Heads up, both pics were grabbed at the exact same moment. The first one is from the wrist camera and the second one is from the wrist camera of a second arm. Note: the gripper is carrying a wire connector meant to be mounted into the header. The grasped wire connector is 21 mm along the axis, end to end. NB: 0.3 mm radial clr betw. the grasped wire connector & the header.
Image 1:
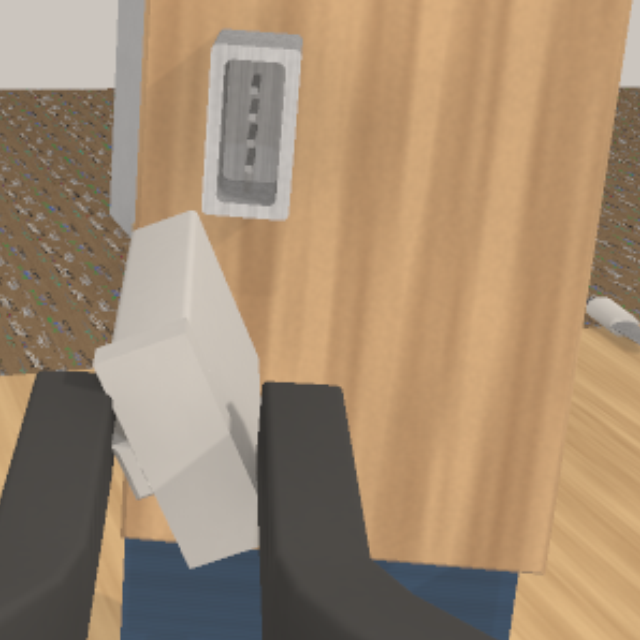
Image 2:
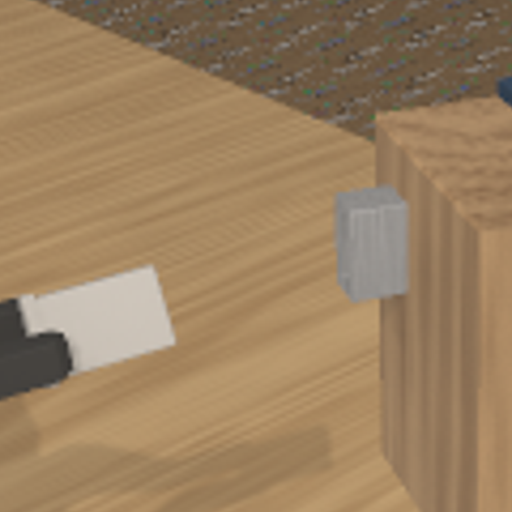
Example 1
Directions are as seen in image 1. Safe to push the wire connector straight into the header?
Not yet. Swing the wire connector's back end 4° left and 5° up in the image, pivoting on its tip. Roll it 25° clockwise, as seen from its back end. Move the wire connector 2.4 mm right and 5.4 mm up in the image. Then guide it straight in.

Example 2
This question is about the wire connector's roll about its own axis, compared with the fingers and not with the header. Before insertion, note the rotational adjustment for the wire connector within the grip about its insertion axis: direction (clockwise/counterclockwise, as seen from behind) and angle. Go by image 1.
Clockwise, 25°
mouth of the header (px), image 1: [250, 133]
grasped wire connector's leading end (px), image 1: [196, 297]
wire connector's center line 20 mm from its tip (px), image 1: [188, 443]
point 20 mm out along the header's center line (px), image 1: [237, 190]
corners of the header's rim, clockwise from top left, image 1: [224, 58], [286, 63], [275, 206], [215, 201]
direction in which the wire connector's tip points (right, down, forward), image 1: [-0.02, -0.36, 0.93]
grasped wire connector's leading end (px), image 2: [163, 304]
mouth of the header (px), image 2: [343, 248]
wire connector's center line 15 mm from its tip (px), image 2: [71, 331]
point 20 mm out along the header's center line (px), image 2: [222, 268]
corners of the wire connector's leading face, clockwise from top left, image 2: [148, 264], [154, 265], [177, 344], [171, 343]
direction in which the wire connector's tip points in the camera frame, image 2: [0.90, -0.30, 0.33]
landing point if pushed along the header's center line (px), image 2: [340, 273]
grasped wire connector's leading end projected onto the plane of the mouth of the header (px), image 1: [224, 189]

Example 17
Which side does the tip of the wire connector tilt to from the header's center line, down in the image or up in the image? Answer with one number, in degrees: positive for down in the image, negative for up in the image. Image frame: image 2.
-6

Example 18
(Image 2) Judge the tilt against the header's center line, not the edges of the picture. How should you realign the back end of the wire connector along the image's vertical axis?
Tilt it up

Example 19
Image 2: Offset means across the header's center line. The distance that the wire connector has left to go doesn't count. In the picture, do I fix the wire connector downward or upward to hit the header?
Fix it upward in the picture.
